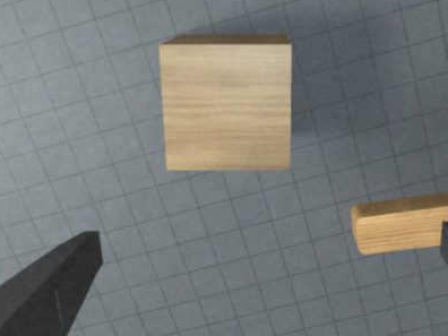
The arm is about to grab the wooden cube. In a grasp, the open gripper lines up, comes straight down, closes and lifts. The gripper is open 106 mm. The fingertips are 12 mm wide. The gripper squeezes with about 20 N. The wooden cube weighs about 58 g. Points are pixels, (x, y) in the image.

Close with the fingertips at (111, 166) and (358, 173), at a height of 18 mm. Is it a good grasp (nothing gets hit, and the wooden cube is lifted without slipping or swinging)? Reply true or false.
false
